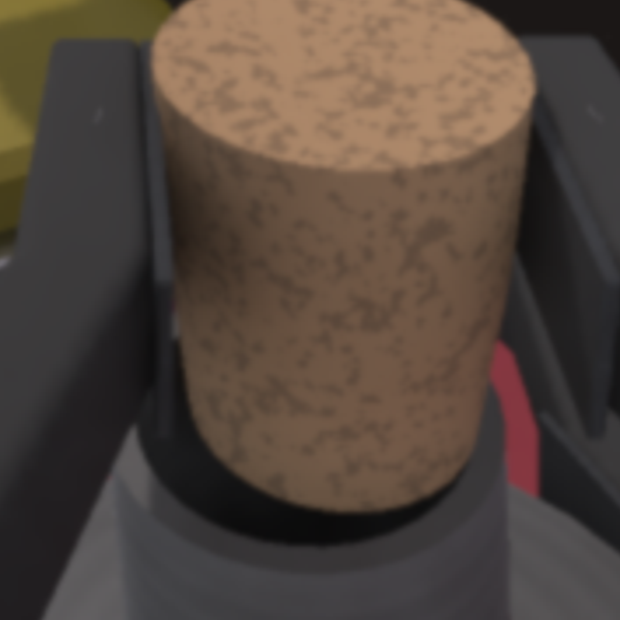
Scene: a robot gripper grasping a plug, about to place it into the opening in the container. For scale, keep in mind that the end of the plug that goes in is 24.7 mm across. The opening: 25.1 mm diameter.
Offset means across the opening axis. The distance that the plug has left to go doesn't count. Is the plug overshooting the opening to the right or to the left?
right
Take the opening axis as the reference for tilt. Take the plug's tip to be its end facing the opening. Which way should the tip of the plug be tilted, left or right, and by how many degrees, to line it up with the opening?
Right, 4 degrees
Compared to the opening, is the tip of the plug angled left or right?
Left.
